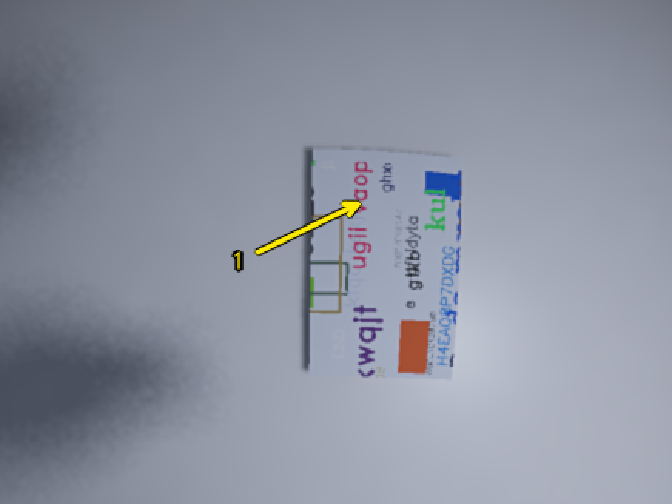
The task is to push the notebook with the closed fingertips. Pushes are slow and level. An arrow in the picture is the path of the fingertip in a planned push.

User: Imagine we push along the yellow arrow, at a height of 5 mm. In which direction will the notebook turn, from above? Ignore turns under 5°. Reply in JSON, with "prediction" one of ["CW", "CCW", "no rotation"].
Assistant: {"prediction": "CW"}
